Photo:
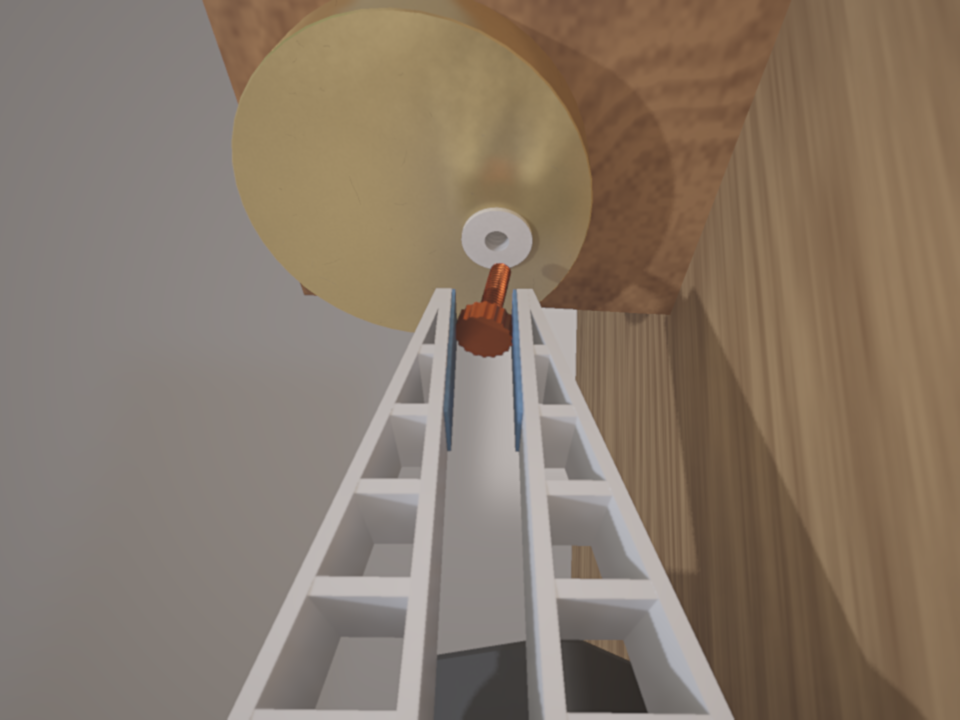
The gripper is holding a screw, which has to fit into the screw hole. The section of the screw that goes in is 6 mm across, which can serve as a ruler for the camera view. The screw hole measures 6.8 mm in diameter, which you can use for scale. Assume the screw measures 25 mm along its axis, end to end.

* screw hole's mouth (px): (496, 241)
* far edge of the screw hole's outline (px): (495, 251)
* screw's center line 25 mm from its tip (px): (483, 337)
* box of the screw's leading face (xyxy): [490, 262, 511, 279]
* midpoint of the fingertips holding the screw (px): (484, 311)
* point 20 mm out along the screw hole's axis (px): (491, 290)
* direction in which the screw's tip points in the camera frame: [0.20, -0.75, 0.64]
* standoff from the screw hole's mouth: 7.9 mm
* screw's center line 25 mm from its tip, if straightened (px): (495, 338)
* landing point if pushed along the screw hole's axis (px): (502, 252)
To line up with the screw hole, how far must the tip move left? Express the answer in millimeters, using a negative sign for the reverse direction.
1.8
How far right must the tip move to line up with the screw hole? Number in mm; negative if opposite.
-1.8
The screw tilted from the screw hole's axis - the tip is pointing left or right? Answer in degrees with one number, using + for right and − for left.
6.7
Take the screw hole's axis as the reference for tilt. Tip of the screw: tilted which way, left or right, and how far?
6.7° to the right
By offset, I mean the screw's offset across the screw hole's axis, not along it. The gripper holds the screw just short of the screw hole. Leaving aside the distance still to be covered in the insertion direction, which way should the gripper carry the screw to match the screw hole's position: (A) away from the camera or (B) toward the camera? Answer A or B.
B
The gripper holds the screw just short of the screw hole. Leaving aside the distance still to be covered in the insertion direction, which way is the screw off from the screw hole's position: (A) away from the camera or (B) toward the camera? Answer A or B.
A
